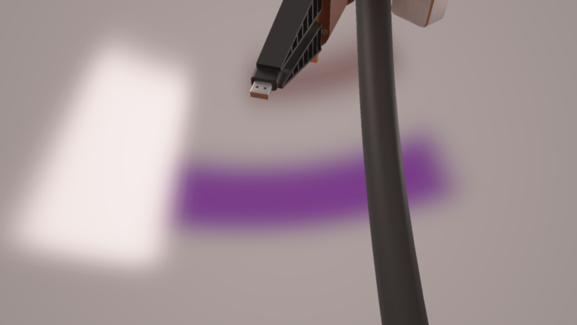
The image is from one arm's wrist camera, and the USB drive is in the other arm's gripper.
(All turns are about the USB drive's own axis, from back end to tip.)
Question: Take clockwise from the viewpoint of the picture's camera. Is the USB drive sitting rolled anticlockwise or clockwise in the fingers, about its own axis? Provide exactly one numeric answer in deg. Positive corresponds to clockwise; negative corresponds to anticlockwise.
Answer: +4

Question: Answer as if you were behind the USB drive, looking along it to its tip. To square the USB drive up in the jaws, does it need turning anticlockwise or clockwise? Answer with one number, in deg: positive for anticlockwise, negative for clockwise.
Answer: -4

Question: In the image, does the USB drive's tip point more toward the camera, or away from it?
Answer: toward
